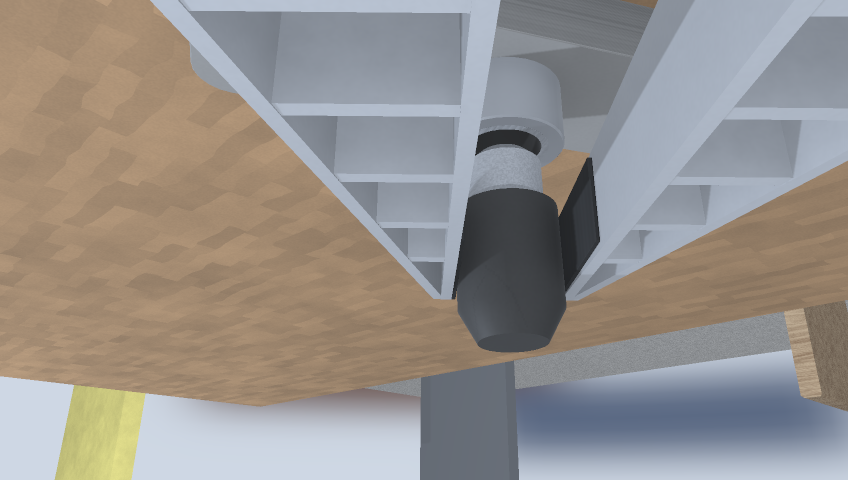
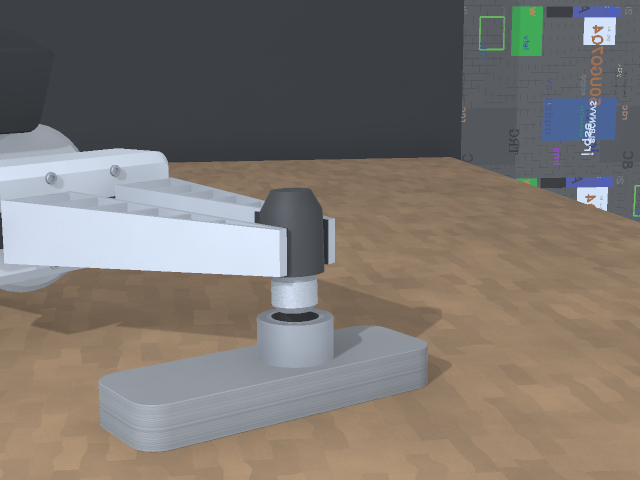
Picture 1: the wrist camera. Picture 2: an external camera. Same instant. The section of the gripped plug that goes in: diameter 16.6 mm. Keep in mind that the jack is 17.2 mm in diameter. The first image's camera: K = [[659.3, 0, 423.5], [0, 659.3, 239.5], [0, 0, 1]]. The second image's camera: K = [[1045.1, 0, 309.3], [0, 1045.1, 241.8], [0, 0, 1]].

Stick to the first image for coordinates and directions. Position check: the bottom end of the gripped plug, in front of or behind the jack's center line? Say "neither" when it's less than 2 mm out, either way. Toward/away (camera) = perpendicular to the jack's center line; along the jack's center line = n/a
neither

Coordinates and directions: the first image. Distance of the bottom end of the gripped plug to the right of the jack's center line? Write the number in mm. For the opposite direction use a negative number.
-0.1

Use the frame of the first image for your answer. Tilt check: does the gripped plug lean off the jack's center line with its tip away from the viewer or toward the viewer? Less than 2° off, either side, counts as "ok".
away

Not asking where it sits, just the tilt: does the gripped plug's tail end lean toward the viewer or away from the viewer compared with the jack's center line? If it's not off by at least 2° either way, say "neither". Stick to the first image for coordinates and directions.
toward
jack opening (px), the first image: (503, 149)
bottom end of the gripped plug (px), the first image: (503, 157)
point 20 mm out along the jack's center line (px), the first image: (506, 229)
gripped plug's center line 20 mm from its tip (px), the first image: (507, 237)
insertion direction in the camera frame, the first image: [0.01, -0.93, 0.37]
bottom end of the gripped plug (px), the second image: (295, 310)
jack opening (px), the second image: (295, 316)
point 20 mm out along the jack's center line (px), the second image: (294, 261)
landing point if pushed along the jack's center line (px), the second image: (295, 316)
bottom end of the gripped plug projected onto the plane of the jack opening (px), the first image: (502, 149)
